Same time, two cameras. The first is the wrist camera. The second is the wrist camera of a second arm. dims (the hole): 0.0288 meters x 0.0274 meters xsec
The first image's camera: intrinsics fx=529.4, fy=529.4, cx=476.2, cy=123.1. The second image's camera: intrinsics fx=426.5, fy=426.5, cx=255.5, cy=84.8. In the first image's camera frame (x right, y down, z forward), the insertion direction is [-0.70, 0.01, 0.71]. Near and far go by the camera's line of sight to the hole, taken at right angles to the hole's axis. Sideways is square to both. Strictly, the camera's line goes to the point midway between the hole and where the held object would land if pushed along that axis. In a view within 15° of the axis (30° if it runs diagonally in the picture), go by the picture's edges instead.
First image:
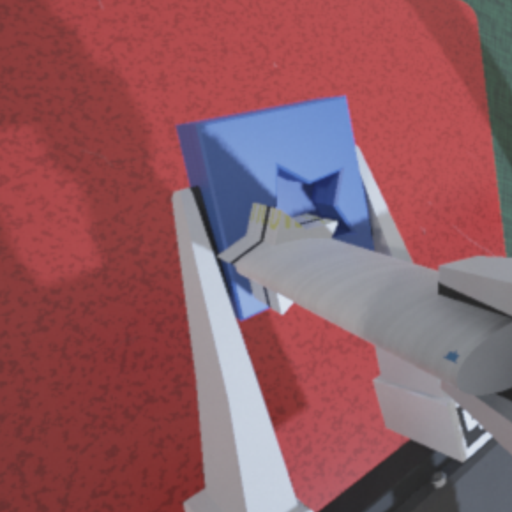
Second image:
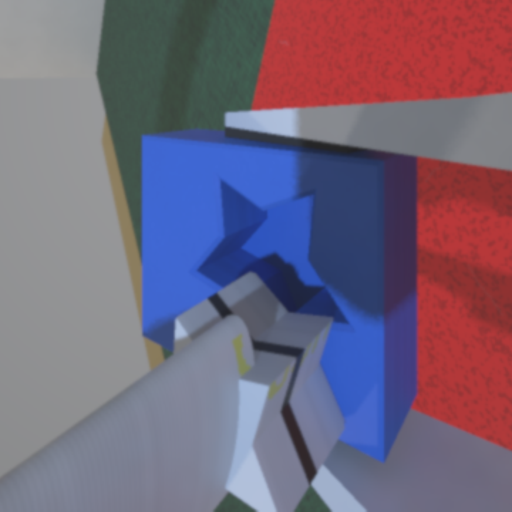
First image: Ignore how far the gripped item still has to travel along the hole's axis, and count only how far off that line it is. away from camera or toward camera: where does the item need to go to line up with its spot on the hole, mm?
away from camera, 7 mm

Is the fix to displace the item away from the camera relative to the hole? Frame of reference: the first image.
Yes

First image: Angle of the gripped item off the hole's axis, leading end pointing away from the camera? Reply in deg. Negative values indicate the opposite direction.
0

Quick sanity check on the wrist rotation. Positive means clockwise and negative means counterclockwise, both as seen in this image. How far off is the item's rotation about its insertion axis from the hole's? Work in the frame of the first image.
12°

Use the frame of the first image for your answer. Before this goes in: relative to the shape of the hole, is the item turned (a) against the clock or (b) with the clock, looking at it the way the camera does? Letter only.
b

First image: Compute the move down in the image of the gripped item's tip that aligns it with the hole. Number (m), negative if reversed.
-0.010

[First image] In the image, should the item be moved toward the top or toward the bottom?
Top

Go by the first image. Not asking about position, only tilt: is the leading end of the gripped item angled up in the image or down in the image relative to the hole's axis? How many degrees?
Up, 1 degree

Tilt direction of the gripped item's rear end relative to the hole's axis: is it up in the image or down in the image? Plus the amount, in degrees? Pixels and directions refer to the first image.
Down, 1 degree
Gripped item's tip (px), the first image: (267, 247)
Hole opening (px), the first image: (307, 215)
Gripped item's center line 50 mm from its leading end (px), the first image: (383, 292)
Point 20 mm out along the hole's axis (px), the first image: (347, 225)
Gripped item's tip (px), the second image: (281, 351)
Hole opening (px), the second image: (260, 265)
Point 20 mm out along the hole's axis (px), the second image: (162, 324)
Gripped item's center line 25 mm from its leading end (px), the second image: (151, 478)
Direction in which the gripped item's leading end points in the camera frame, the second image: [0.58, -0.01, 0.81]
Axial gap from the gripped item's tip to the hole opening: 0.000 m
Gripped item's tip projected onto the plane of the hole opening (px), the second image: (282, 350)
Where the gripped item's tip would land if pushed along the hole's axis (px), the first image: (267, 246)
